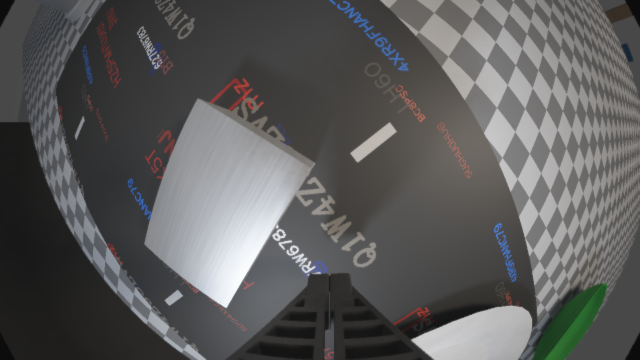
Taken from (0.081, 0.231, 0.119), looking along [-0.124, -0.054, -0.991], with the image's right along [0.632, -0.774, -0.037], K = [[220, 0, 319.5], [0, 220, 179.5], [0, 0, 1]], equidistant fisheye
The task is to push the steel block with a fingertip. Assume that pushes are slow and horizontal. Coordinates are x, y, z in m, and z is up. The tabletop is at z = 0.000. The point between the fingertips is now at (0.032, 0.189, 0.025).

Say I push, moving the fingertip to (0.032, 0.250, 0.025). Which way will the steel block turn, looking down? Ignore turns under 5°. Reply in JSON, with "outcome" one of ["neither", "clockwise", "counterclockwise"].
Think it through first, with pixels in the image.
The push goes from (329, 283) to (229, 208).
In the image, it goes mostly left.
The center of mass is at (221, 206). Projected to the push's height, it's at (213, 210).
The push's line passes above the center of mass.
Pushing left, above the center of mass, turns it counterclockwise.
Answer: {"outcome": "counterclockwise"}

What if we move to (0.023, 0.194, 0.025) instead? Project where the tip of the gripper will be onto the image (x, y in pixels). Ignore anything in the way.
(309, 289)

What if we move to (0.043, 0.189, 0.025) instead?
(344, 268)
